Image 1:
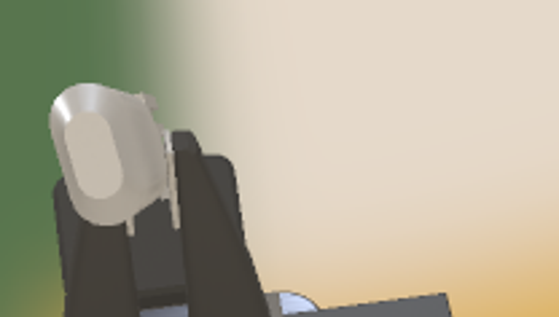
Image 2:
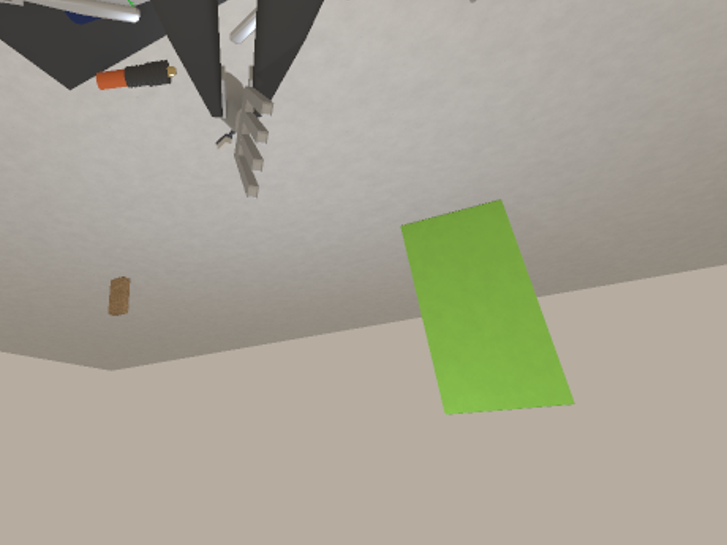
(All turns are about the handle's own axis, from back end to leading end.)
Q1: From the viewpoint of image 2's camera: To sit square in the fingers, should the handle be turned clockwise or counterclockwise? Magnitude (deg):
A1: Counterclockwise, 9°
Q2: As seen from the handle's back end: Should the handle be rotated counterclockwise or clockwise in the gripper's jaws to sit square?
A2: Counterclockwise
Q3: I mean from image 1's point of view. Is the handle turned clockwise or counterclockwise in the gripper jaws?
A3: Counterclockwise
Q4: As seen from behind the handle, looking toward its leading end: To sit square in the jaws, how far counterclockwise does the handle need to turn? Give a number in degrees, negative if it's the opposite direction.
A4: +9
